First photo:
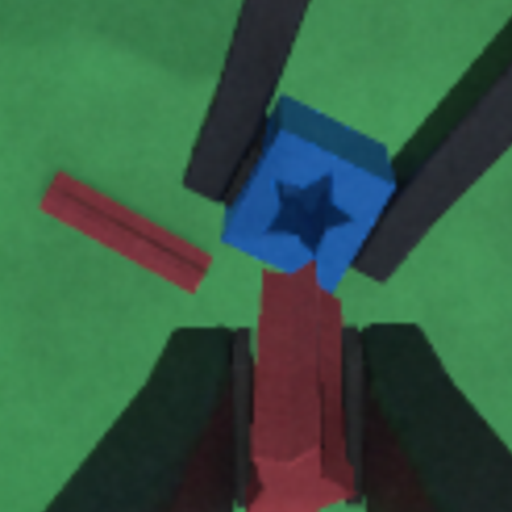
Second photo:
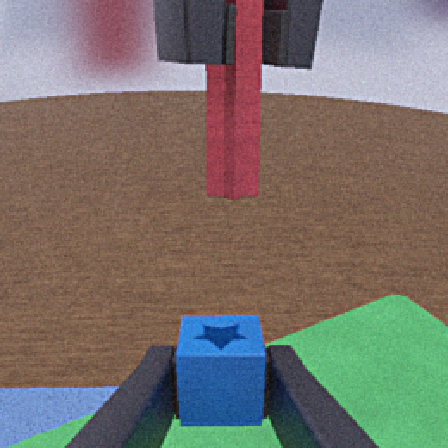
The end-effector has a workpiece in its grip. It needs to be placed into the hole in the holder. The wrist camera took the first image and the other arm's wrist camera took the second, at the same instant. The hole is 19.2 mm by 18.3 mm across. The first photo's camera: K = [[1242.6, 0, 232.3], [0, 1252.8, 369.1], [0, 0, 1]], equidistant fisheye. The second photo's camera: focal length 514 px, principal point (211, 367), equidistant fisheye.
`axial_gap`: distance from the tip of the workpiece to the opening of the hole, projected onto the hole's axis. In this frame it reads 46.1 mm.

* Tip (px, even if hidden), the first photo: (296, 295)
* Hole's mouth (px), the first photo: (307, 214)
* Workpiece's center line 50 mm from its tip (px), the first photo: (296, 441)
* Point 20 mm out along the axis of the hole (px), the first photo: (309, 251)
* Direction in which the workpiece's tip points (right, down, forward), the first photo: [0.05, -0.47, 0.88]
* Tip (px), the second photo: (231, 195)
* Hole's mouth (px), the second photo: (220, 333)
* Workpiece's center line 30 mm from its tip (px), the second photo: (232, 94)
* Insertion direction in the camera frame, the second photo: [0.01, 0.86, 0.51]
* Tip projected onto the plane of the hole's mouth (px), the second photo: (231, 334)
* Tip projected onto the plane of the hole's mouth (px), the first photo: (294, 202)
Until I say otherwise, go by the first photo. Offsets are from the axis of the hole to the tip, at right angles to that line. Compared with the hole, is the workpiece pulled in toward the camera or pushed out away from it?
Pulled in
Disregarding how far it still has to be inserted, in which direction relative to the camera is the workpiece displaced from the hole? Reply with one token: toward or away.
toward
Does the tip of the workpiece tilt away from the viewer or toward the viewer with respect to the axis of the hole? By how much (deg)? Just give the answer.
Away, 1°
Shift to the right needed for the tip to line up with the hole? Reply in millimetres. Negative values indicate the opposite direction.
2.6
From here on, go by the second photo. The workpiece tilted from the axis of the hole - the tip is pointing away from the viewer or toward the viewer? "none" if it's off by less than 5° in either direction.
none
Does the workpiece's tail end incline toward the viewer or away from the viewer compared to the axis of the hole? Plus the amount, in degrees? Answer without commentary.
0°
